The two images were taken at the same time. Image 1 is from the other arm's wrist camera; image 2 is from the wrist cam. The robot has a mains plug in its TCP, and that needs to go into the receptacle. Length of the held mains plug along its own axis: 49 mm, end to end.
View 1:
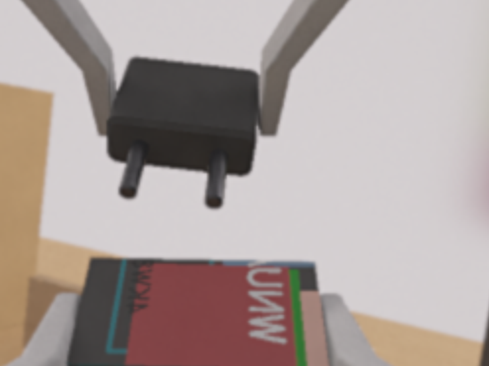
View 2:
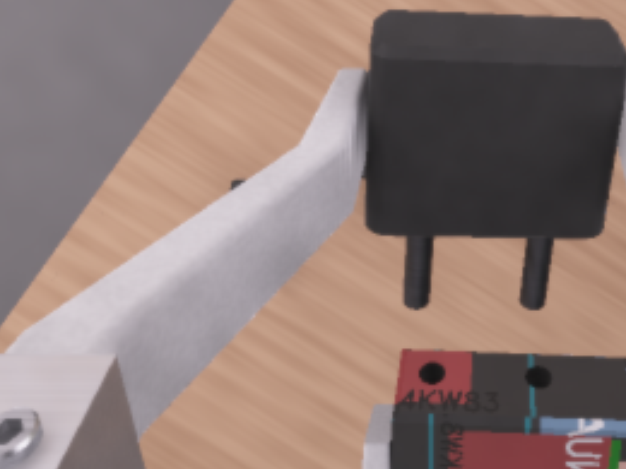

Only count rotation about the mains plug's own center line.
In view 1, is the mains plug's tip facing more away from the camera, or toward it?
Toward

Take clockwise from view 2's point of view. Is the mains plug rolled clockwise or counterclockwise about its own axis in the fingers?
Counterclockwise

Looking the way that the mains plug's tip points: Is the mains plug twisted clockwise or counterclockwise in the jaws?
Counterclockwise
